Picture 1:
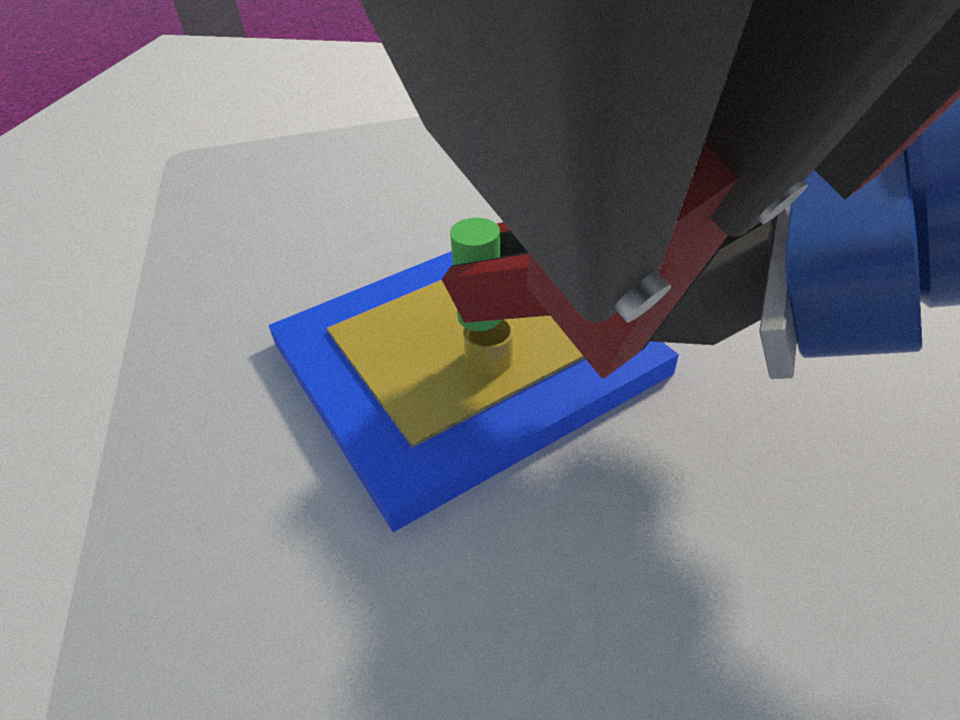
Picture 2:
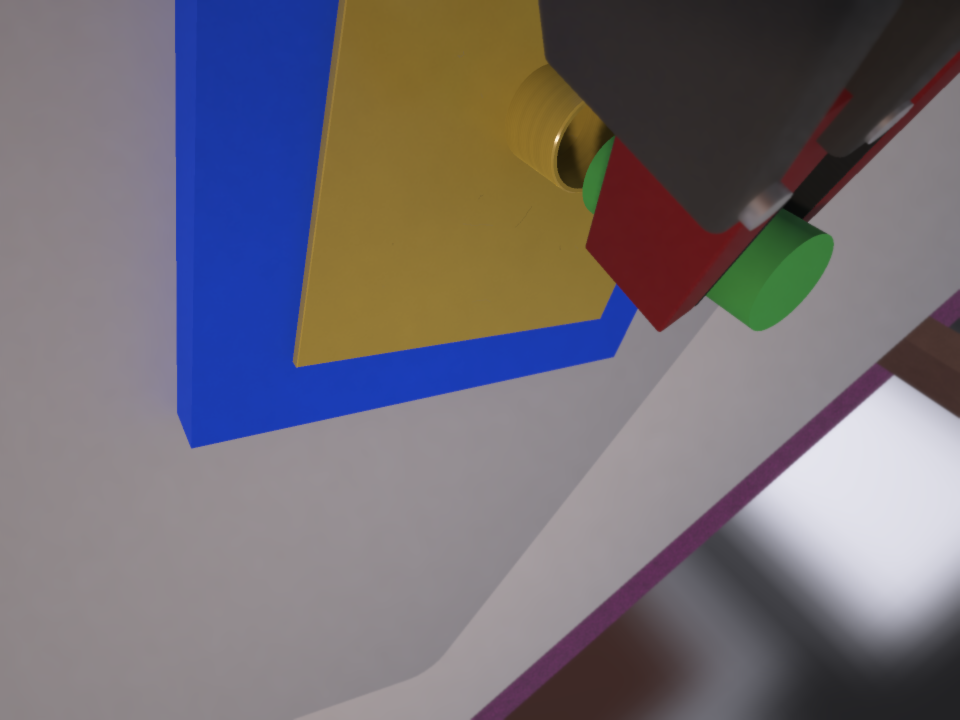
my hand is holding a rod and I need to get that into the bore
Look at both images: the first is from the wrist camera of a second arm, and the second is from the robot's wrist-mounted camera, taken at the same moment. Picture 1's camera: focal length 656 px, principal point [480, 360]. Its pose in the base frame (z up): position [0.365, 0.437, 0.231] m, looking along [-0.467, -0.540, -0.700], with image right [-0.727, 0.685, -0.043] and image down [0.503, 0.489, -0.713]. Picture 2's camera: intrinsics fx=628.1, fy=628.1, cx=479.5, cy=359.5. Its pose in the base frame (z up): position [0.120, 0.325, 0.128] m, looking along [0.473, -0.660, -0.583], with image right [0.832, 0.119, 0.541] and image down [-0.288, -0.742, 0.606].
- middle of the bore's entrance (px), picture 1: [488, 330]
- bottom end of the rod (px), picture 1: [479, 316]
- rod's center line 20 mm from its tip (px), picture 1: [477, 280]
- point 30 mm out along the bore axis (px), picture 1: [485, 277]
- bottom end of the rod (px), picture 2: [618, 173]
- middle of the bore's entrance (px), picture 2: [594, 144]
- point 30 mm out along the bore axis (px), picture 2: [697, 209]
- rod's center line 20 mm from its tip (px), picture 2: [687, 217]
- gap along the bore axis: 7.5 mm
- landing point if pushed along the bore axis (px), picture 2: [596, 158]
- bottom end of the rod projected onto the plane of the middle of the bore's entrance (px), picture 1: [480, 328]
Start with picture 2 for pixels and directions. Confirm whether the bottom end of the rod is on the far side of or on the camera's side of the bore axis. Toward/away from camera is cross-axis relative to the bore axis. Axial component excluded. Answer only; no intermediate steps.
far side
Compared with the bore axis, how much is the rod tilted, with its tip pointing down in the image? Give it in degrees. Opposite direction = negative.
0
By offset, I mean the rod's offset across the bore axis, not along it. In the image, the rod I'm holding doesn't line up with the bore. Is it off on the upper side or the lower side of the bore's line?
lower
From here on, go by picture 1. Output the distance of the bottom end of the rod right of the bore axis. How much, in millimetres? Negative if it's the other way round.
-3.5
